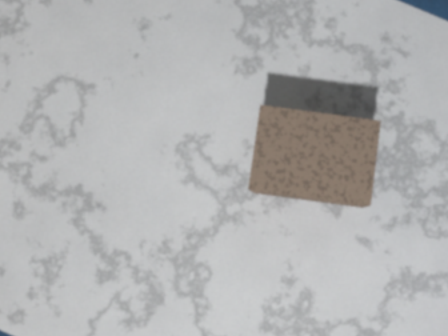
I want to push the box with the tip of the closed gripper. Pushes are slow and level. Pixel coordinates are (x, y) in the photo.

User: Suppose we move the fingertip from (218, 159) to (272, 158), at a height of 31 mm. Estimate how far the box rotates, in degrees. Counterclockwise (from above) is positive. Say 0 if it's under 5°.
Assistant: 0
